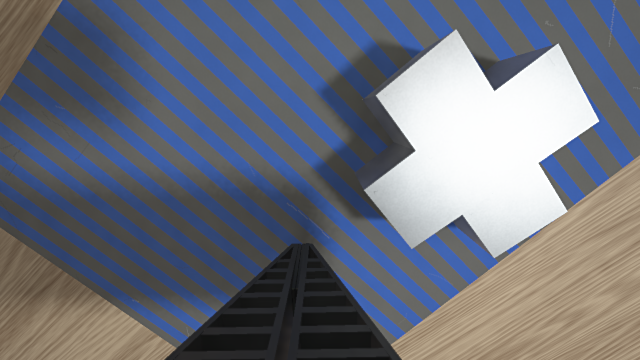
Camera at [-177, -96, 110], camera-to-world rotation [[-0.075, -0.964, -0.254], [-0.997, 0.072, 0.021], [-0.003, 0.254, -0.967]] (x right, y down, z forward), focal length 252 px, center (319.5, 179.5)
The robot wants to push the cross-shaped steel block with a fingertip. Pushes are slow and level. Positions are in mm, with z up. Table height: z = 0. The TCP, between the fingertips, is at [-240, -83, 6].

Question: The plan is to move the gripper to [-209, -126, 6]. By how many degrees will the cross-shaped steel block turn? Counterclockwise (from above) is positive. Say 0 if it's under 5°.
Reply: 0

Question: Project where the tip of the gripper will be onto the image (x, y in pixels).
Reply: [395, 185]

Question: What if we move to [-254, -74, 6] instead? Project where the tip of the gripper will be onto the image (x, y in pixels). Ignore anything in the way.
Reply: [285, 282]
